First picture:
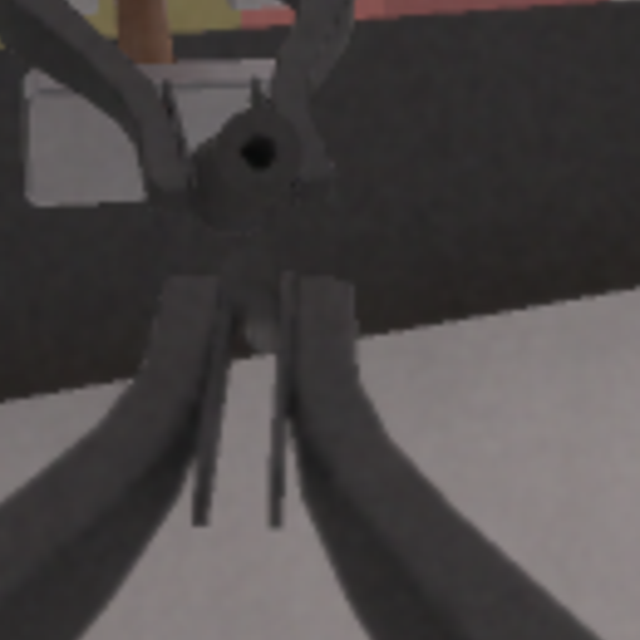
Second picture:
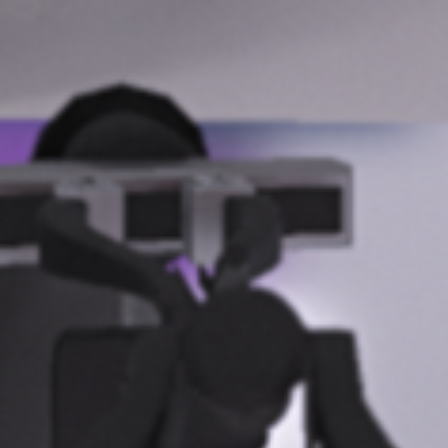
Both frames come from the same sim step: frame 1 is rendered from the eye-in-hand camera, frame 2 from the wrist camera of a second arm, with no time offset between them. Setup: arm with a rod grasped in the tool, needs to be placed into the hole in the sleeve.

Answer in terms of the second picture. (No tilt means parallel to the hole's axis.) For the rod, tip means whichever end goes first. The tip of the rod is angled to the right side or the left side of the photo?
It is angled to the right side.
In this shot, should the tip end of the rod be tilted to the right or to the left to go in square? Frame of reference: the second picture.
It should be tilted to the left.
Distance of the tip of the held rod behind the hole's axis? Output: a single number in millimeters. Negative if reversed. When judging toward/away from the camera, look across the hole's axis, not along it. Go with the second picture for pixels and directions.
22.8
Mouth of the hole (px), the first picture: (259, 152)
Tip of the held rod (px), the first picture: (266, 333)
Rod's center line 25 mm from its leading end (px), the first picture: (259, 311)
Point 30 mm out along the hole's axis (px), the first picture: (308, 93)
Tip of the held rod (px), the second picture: (235, 256)
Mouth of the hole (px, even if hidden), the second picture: (251, 390)
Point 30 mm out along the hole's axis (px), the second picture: (256, 431)
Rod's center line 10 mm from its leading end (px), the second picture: (225, 278)
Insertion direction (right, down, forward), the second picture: [0.00, -0.48, -0.88]
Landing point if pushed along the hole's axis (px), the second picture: (231, 228)
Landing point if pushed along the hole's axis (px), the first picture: (249, 341)
